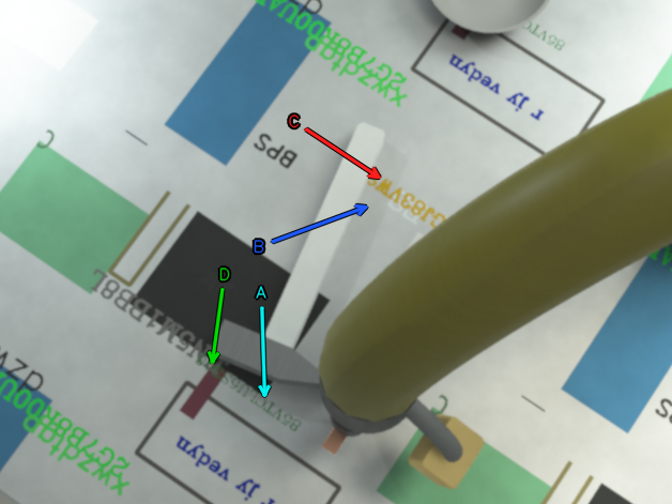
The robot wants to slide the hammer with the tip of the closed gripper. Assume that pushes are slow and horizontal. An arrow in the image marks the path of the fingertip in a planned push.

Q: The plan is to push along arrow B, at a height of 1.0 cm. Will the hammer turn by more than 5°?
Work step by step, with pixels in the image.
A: The push goes from [272, 241] to [365, 207].
In the image, it goes mostly right.
The center of mass is at [273, 344].
The push's line passes above the center of mass.
Pushing right, above the center of mass, turns it clockwise.
Answer: Yes.
